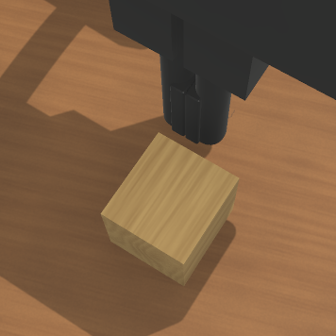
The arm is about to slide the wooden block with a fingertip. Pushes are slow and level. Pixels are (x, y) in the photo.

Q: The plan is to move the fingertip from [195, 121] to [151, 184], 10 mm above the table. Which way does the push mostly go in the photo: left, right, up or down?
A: down

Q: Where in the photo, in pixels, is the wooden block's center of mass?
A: [171, 211]

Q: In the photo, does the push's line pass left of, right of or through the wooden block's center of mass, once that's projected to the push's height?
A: Left of it

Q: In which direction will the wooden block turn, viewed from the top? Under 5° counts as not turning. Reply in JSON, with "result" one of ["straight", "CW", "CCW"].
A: {"result": "CCW"}
